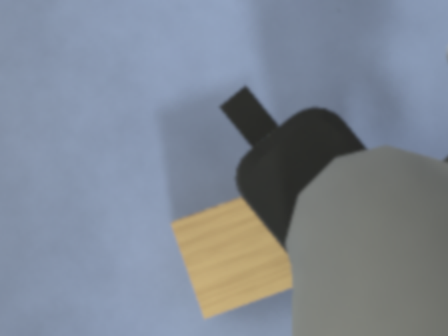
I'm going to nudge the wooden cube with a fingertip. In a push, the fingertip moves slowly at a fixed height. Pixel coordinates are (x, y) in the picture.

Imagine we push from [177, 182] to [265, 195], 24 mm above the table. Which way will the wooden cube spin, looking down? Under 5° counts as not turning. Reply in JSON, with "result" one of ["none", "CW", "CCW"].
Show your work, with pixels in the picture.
In the picture, it goes mostly right.
The center of mass is at [233, 251].
The push's line passes above the center of mass.
Pushing right, above the center of mass, turns it clockwise.
Answer: {"result": "CW"}
